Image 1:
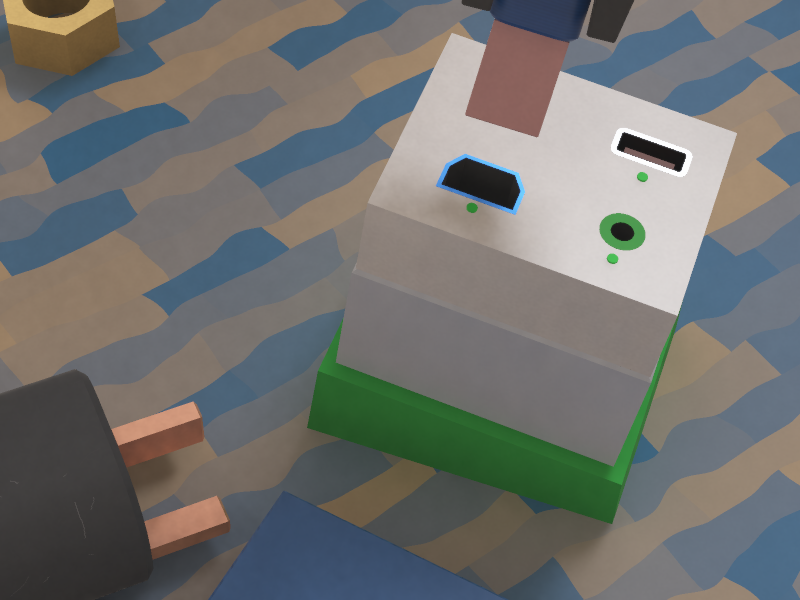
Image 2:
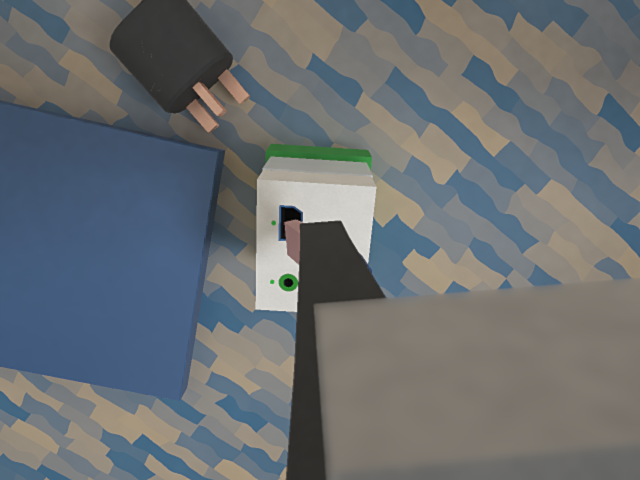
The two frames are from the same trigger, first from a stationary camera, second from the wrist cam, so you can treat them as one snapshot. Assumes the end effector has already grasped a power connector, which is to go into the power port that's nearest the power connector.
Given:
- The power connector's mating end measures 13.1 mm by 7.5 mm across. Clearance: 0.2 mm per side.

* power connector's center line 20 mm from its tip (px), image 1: (537, 11)
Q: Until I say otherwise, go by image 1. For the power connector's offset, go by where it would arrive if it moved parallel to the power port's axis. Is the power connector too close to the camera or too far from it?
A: Too far
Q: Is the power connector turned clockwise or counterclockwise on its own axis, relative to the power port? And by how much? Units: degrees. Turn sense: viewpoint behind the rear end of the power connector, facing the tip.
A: counterclockwise, 7°
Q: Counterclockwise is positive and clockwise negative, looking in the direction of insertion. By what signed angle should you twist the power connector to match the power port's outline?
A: -7°
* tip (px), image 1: (502, 120)
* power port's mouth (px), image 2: (290, 223)
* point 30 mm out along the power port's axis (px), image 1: (514, 64)
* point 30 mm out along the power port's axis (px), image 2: (284, 251)
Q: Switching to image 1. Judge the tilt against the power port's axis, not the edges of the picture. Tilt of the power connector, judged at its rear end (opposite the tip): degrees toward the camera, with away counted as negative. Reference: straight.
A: -28°
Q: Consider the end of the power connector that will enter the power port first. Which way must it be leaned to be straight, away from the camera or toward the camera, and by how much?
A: Away from the camera, 28°
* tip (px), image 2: (294, 236)
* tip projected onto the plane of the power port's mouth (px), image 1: (489, 171)
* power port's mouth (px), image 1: (483, 181)
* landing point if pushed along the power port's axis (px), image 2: (297, 224)
